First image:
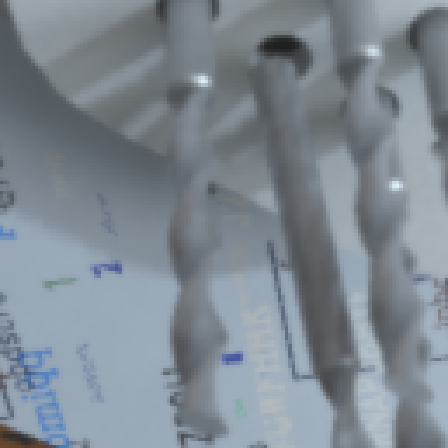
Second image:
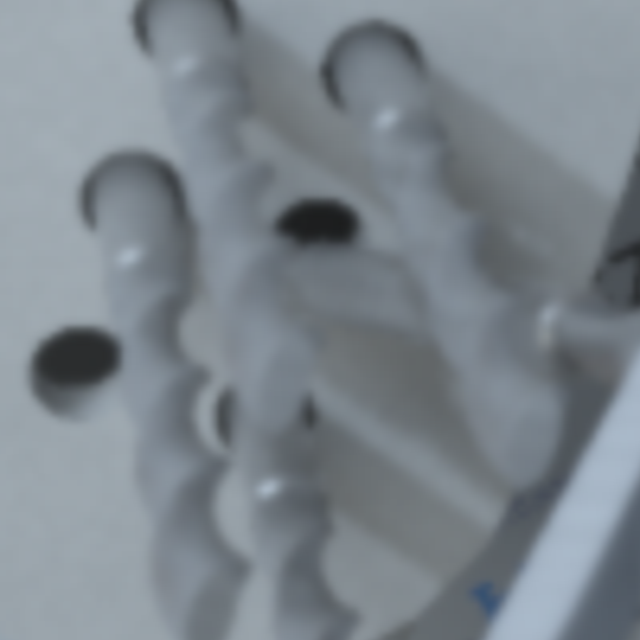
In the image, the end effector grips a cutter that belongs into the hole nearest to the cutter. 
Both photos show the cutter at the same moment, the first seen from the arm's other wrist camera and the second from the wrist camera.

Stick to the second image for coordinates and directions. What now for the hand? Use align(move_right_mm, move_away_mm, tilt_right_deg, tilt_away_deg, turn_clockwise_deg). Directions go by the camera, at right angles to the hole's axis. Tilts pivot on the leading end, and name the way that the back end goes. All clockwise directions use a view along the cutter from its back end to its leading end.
align(0.5, -1.1, -20, 9, 0)
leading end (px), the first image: x=271, y=67
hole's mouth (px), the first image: x=282, y=59
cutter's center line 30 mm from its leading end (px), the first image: x=337, y=371
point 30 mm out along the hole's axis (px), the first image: x=303, y=282
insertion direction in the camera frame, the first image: [-0.10, -0.69, 0.72]
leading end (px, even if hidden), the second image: x=319, y=280
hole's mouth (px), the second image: x=318, y=245
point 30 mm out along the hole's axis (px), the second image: x=391, y=466
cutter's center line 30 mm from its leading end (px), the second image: x=582, y=335
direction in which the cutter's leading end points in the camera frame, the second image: [-0.52, -0.09, 0.85]
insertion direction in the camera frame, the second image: [-0.24, -0.35, 0.90]
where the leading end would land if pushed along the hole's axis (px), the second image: x=315, y=267
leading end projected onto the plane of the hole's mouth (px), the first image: x=270, y=54
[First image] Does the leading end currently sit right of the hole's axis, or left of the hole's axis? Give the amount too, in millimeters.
left, 1 mm
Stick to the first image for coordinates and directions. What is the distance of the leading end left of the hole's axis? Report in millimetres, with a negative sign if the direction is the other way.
1
